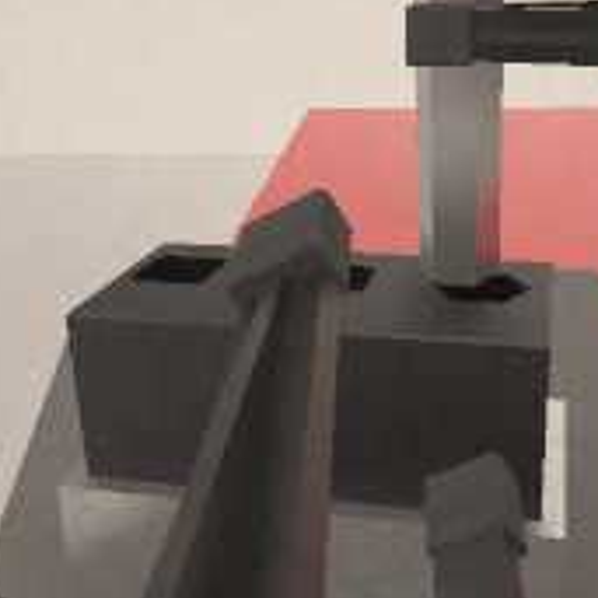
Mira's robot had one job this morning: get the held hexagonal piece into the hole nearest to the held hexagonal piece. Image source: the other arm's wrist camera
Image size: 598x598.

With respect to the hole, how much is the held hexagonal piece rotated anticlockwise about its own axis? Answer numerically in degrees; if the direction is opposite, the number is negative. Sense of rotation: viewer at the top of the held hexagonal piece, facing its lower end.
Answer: -1.7

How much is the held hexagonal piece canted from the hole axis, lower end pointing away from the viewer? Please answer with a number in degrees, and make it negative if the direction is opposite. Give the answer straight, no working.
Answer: 7.3

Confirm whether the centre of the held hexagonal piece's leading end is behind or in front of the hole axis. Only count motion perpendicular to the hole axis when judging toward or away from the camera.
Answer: Behind

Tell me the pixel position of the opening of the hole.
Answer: (481, 286)

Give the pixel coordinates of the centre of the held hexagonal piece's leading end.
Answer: (459, 268)

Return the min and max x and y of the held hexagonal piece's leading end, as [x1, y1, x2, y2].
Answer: [421, 253, 497, 286]

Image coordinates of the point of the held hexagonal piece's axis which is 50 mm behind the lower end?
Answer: (458, 114)

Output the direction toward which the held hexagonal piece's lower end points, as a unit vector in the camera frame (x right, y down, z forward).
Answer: [0.04, 0.89, 0.45]

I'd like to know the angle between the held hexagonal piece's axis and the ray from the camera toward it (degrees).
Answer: 63.0°

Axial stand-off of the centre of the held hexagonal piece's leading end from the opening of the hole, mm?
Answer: 1.6 mm

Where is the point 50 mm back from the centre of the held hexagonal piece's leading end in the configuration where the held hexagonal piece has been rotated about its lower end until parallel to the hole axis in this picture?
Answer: (462, 109)
